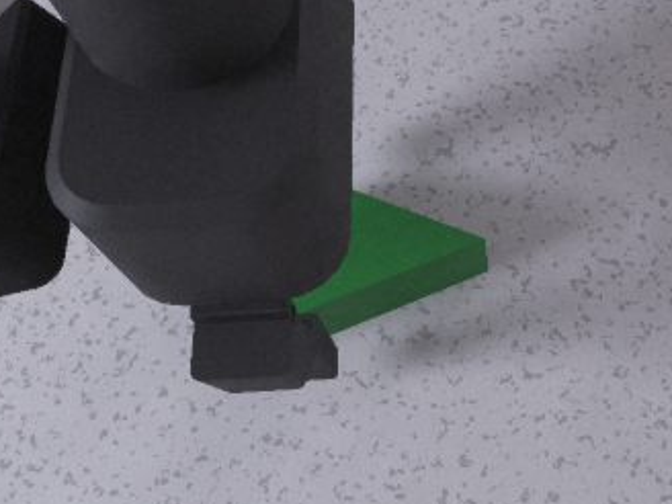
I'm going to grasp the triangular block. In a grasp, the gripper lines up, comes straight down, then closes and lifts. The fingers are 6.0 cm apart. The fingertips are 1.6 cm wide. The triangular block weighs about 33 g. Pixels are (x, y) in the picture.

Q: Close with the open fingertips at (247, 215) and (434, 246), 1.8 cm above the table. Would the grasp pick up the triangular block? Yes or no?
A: No
